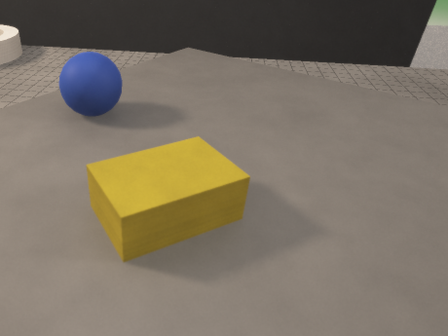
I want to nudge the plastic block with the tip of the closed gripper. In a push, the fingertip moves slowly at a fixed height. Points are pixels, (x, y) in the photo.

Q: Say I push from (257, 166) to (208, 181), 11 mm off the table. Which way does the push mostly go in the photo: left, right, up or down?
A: left

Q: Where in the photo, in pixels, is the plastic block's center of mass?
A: (165, 192)

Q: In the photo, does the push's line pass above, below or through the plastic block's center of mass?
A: Through it

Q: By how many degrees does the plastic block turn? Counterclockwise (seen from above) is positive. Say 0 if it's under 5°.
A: 0
